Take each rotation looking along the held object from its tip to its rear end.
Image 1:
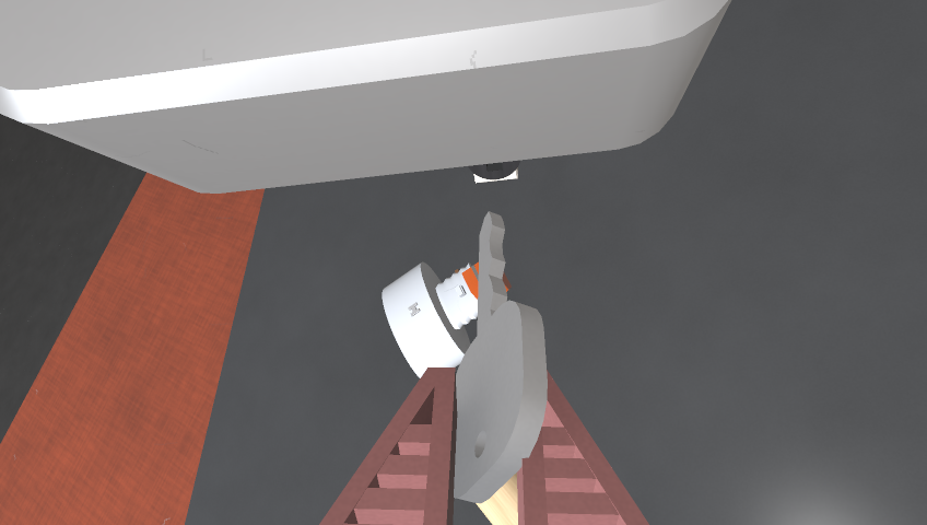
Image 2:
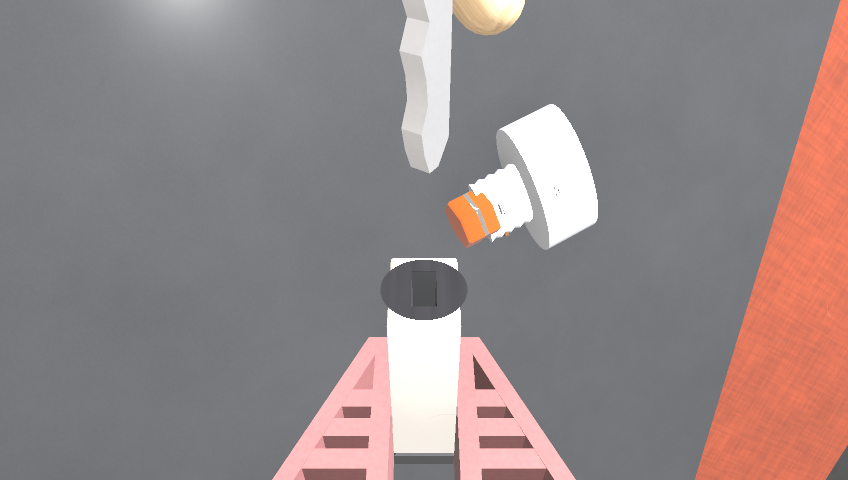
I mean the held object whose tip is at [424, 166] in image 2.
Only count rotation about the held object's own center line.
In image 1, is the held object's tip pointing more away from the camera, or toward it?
Away
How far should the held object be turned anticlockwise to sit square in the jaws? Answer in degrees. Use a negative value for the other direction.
-25
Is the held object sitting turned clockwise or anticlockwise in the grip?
Anticlockwise
